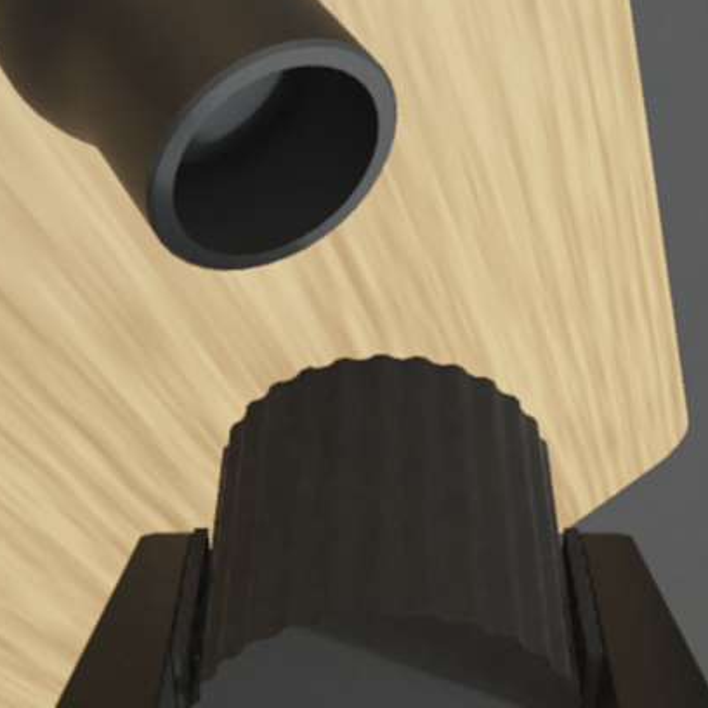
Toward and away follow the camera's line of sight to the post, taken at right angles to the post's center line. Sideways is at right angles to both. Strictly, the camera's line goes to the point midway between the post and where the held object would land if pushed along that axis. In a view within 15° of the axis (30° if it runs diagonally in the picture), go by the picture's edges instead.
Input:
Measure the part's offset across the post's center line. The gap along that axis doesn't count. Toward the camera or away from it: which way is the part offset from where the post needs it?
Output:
Away

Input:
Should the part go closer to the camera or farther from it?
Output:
Closer

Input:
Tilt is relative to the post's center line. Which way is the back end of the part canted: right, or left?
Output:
It's canted left.

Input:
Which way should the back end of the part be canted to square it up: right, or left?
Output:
It should be canted right.

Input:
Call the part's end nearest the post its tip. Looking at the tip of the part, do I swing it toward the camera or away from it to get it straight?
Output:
Toward
